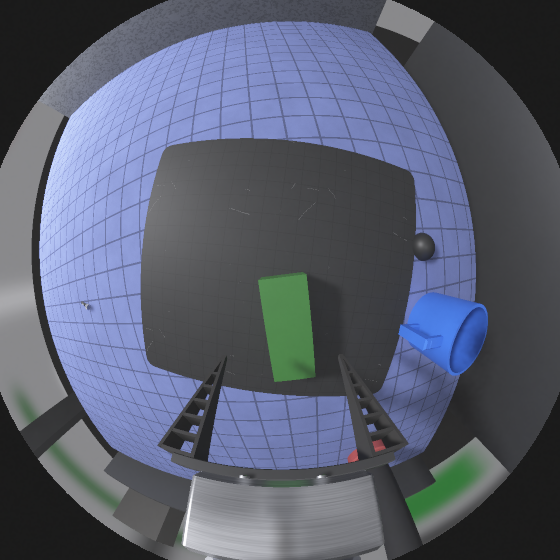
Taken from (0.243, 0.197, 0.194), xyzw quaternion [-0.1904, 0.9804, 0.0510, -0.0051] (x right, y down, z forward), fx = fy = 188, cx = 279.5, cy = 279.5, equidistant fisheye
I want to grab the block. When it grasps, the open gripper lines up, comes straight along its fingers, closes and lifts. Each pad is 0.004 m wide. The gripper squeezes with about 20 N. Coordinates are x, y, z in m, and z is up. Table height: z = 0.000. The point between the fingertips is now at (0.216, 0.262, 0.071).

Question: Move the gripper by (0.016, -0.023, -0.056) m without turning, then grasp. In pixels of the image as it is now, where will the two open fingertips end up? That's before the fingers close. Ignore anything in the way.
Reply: (234, 305) and (318, 305)

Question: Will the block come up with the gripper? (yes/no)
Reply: yes

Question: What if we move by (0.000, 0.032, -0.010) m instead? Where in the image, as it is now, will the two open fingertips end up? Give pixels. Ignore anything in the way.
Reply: (220, 379) and (317, 381)

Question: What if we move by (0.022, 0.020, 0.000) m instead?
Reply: (195, 364) and (301, 369)

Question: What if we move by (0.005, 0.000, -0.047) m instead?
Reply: (235, 332) and (321, 331)

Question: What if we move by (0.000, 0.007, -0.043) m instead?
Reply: (236, 341) and (322, 341)
